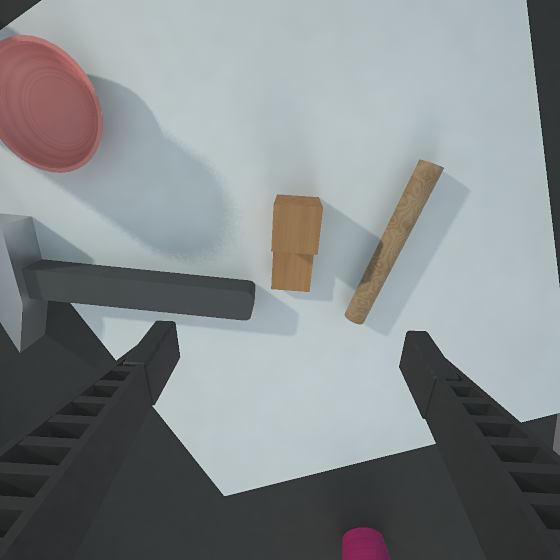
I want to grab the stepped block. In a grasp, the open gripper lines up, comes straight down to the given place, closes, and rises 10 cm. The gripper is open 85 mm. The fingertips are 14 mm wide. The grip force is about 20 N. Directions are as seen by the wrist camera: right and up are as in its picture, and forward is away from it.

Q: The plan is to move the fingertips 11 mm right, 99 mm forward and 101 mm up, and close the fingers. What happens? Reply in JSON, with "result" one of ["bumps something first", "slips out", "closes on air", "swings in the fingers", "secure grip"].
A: {"result": "closes on air"}

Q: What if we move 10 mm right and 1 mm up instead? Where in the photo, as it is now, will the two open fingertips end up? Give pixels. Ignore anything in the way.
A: (204, 338) and (428, 348)

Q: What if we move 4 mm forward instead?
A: (182, 338) and (398, 347)

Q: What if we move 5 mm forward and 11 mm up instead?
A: (182, 310) and (397, 318)

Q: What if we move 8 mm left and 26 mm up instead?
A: (158, 271) and (381, 279)

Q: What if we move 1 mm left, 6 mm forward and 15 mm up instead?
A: (181, 299) and (395, 307)

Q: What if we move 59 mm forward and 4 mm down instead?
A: (211, 327) and (361, 333)

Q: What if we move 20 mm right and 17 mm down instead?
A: (231, 384) and (456, 395)

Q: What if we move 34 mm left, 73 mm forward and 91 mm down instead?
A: (161, 464) and (298, 472)
